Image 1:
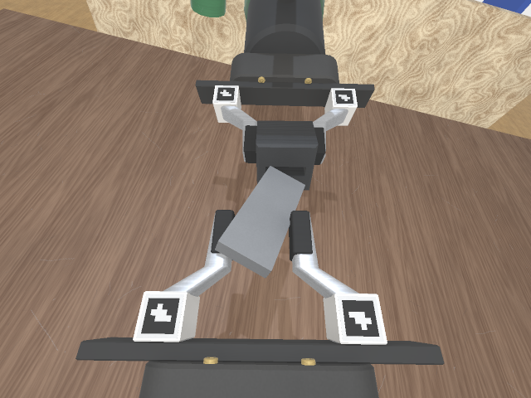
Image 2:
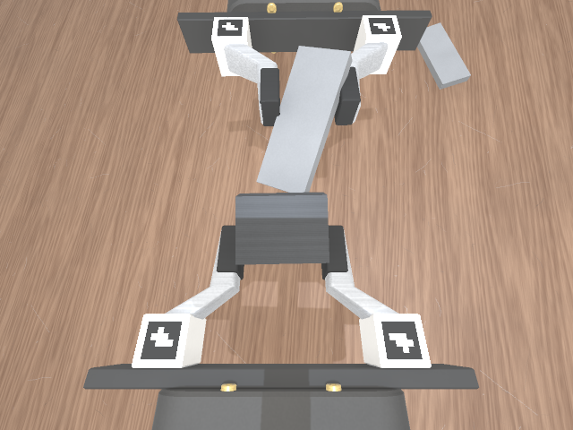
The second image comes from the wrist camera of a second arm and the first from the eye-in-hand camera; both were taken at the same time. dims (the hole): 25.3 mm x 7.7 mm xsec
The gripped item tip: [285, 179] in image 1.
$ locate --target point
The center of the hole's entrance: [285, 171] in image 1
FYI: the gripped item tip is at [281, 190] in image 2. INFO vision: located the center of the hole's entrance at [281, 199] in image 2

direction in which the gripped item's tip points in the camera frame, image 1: [0.33, -0.56, 0.76]
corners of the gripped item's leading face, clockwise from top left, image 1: [270, 165], [305, 184], [300, 192], [266, 173]

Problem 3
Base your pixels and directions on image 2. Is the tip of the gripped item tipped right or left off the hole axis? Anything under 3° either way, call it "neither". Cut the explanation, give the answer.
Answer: left

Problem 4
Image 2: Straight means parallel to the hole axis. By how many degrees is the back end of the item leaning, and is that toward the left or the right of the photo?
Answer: 19°, toward the right.
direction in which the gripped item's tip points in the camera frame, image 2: [-0.31, 0.95, 0.07]

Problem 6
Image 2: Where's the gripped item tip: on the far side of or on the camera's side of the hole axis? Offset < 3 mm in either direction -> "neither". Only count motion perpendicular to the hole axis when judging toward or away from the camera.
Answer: neither
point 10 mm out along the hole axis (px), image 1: [286, 182]

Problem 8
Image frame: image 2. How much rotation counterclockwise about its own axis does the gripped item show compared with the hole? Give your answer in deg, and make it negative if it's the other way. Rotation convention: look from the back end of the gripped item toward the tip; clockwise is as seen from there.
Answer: -20

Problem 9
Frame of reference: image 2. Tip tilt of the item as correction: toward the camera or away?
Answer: As correction, the tip should be tilted 10° toward the camera.
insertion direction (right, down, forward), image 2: [0.02, 1.00, -0.09]
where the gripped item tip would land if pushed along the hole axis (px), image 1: [285, 174]
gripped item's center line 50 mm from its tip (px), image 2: [314, 86]
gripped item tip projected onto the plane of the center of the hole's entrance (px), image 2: [281, 199]

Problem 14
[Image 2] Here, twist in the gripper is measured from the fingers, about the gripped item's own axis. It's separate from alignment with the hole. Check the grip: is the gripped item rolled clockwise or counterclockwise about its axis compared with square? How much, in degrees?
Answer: clockwise, 22°

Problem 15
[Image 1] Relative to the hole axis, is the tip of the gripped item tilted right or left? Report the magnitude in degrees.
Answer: right, 18°
